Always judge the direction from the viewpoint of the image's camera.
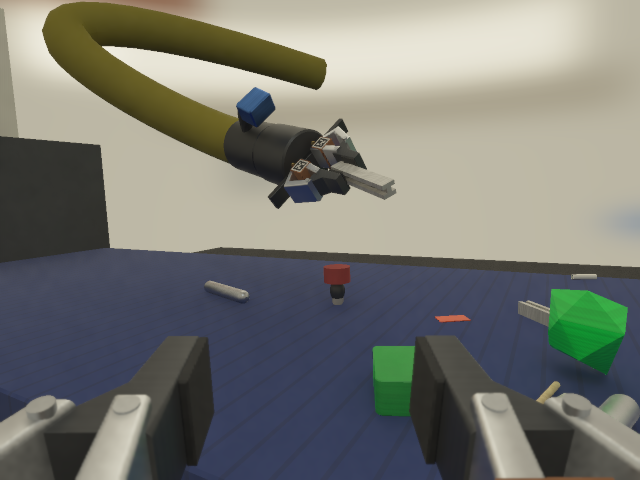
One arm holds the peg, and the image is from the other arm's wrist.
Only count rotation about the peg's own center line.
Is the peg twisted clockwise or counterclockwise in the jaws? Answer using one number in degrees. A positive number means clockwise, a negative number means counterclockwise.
18
